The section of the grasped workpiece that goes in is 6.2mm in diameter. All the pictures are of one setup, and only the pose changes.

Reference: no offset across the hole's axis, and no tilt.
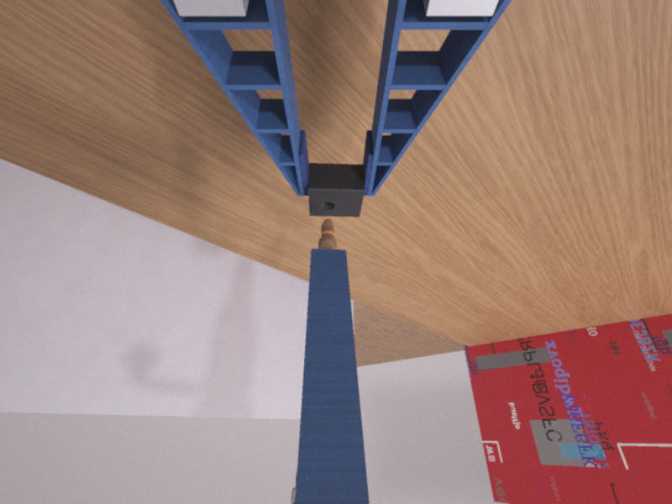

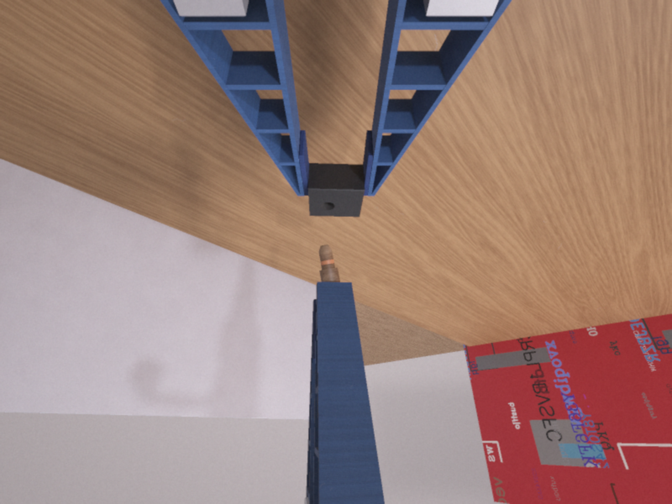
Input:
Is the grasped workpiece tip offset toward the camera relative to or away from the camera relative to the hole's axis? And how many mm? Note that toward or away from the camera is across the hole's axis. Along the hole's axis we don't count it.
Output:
Toward, 1.6 mm
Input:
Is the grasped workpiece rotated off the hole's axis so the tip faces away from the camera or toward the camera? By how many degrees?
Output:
Toward, 23°
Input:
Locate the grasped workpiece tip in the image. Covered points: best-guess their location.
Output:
(324, 245)
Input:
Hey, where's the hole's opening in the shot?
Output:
(328, 206)
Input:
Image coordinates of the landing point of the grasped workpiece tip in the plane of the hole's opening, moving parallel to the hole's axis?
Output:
(325, 204)
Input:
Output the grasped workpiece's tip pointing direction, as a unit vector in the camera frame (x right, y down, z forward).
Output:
[-0.18, -0.98, 0.07]
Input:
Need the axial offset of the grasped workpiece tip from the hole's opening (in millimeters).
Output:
23.1 mm
